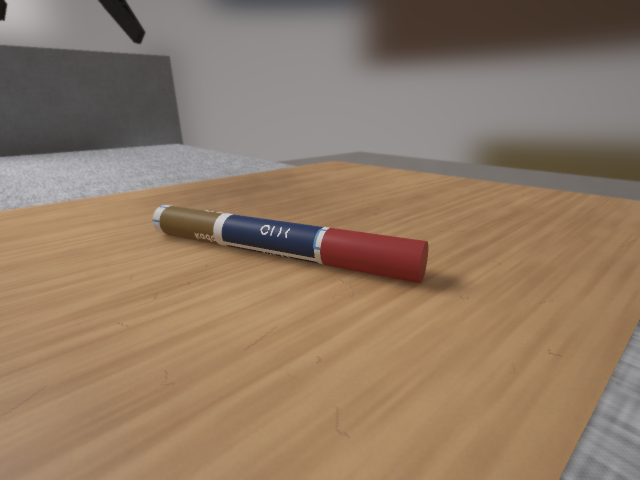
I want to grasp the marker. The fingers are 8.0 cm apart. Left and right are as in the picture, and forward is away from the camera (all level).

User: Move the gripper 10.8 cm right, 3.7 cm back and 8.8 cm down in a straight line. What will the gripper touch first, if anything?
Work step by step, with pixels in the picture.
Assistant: Path of the gripper's tip: (81, 26) to (252, 172)
Height above the table: 11.5 cm to 2.8 cm
Nothing is in the way.
Answer: Nothing
